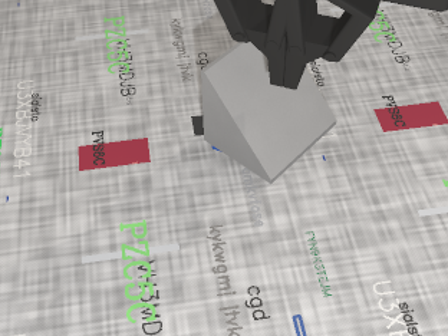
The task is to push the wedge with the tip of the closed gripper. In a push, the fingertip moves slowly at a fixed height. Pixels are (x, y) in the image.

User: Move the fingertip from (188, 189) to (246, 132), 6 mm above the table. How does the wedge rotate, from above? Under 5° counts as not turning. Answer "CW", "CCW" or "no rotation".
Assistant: no rotation
